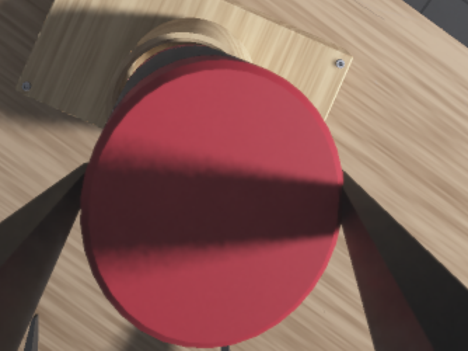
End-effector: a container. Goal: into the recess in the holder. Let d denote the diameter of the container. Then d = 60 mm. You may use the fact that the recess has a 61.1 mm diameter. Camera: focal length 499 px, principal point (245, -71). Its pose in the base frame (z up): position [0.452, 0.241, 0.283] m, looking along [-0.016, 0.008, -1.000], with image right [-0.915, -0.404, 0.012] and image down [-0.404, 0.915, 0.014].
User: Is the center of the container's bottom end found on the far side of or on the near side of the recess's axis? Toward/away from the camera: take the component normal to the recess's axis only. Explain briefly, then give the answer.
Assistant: Leading end at (187, 115), recess at (182, 108)
Gap along the axis ≈ 14.1 mm
Pushed straight in, it lands at (191, 103)
Its miss has a component of 7.2 px to the near side
Scale that way ≈ 2.18 px/mm
Offset = 7.2 / 2.18 = 3.3 mm
Answer: Near side
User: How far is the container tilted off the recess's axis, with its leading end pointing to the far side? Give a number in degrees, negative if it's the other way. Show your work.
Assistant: Leading end at (187, 115)
50 mm back along its center line: (197, 141)
If it were straight, that would be at (172, 173)
The difference has a component of 35.5 px to the near side
At about 3.0 px/mm, that's 35.5 / 3.0 = 11.8 mm
Its rear end leans asin(11.8 / 50) = 14° that way, so its leading end points to the far side
Answer: 14
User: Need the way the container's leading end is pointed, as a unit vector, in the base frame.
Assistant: [0.07, 0.25, -0.97]
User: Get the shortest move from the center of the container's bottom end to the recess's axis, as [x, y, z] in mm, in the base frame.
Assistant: [2.8, 3.7, 0.0]
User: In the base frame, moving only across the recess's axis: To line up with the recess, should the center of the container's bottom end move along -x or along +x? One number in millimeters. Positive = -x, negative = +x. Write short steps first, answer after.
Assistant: Move right ≈ -3.3 mm, along [-0.99, -0.14, 0.00]
Move to the far side ≈ 3.3 mm, along [-0.14, 0.99, 0.00]
x: -3.3 × -0.99 + 3.3 × -0.14 = 2.8 mm
Answer: -2.8
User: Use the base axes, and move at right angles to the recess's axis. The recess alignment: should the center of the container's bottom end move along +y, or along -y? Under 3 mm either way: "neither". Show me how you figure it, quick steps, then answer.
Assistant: Move right ≈ -3.3 mm, along [-0.99, -0.14, 0.00]
Move to the far side ≈ 3.3 mm, along [-0.14, 0.99, 0.00]
y: -3.3 × -0.14 + 3.3 × 0.99 = 3.7 mm
Answer: +y
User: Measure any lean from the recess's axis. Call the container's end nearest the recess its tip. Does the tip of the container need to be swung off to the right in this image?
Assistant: Yes.
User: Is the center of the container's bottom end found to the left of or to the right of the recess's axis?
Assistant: Right
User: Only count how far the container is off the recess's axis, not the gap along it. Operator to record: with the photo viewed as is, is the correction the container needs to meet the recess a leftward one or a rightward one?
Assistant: Leftward
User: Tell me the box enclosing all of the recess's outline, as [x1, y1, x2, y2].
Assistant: [115, 42, 248, 174]
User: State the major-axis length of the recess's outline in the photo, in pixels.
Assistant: 133 px
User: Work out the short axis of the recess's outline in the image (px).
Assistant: 131 px
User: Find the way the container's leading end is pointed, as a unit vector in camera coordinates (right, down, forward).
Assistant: [-0.18, 0.19, 0.97]
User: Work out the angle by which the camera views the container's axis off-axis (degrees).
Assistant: 10°
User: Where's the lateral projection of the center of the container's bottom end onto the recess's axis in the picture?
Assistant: (178, 120)
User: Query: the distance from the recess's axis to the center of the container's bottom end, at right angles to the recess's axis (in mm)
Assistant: 4.6 mm
